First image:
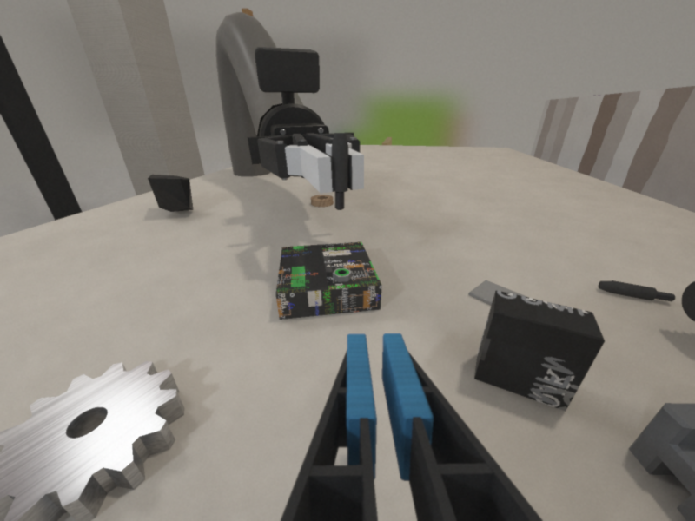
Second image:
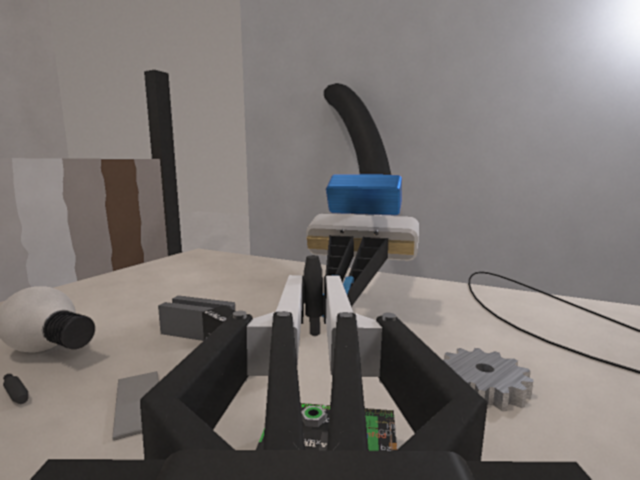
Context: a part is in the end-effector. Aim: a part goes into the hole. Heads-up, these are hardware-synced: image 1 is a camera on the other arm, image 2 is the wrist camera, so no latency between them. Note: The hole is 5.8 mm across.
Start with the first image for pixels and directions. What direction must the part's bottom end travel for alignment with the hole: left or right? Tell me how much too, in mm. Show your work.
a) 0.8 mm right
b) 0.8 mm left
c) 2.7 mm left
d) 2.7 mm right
Tip at (339, 209), hole at (342, 272)
Gap along the axis ≈ 43.3 mm
Pushed straight in, it lands at (340, 273)
Its miss has a component of 1.3 px left
Scale that way ≈ 1.53 px/mm
Offset = 1.3 / 1.53 = 0.8 mm
Answer: a
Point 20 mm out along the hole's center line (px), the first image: (341, 244)
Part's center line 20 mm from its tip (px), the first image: (339, 173)
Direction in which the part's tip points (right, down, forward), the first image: [-0.02, 0.89, 0.45]
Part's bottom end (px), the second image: (315, 334)
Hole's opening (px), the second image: (313, 412)
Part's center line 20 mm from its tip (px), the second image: (313, 296)
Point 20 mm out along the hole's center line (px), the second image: (313, 377)
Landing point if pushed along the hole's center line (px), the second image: (315, 411)
